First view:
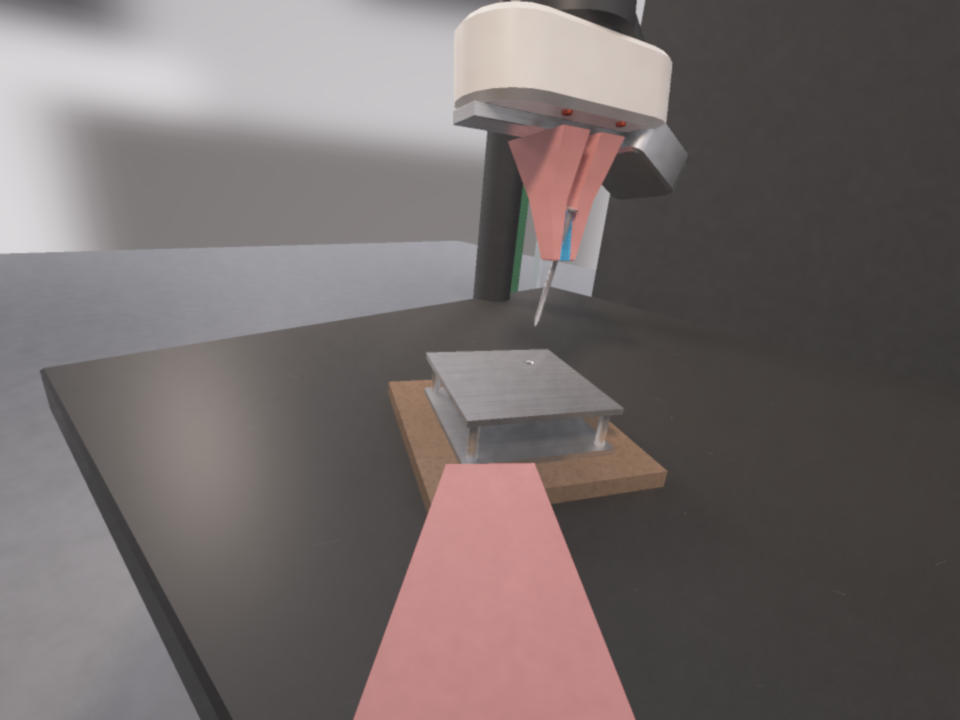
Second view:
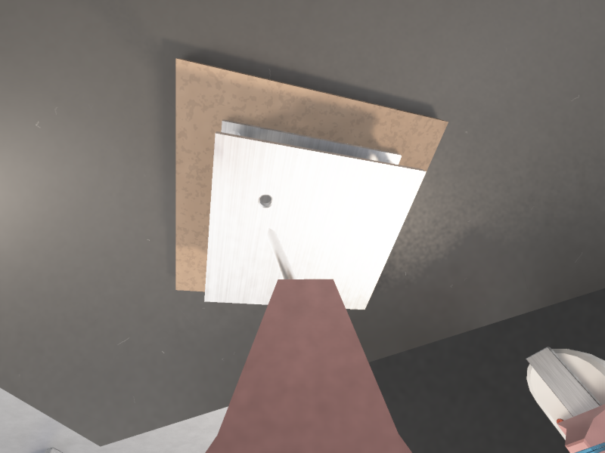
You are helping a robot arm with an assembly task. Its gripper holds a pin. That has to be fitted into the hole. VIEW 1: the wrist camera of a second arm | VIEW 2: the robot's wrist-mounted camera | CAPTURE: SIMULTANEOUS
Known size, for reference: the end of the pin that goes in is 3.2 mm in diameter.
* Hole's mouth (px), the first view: [528, 362]
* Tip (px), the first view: [535, 326]
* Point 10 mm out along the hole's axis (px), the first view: [530, 346]
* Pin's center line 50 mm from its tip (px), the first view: [562, 237]
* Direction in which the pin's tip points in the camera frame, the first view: [-0.23, 0.87, 0.43]
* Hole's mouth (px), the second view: [265, 201]
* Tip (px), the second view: [269, 228]
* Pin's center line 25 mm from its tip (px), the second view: [286, 271]
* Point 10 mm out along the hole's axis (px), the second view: [266, 213]
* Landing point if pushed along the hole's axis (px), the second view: [266, 199]
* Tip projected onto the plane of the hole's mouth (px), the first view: [529, 362]
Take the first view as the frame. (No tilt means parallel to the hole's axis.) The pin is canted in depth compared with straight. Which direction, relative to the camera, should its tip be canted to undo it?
Toward the camera
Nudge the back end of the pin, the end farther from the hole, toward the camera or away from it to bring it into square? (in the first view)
Away from it
